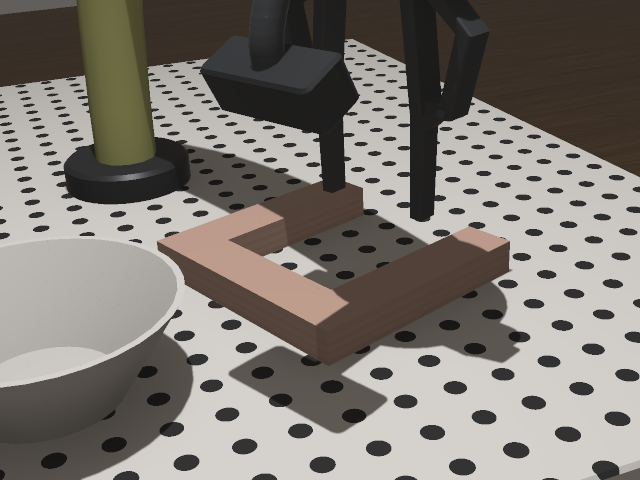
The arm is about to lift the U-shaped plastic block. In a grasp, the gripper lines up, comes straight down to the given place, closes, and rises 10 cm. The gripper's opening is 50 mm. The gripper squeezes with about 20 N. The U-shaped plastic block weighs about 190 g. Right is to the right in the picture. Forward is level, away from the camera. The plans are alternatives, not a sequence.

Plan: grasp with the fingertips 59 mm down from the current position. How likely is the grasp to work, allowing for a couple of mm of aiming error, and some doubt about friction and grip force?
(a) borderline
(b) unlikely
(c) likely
c

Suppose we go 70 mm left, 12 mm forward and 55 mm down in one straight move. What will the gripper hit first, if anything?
The U-shaped plastic block

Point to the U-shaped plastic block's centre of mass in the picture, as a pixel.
(313, 263)

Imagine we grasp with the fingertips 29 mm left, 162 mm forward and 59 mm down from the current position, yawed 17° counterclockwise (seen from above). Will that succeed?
No.

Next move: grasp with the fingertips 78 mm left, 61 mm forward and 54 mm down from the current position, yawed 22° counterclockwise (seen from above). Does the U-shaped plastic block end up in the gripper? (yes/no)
no

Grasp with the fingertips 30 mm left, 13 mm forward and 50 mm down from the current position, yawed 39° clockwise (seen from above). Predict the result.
A finger hits the U-shaped plastic block on the way in.
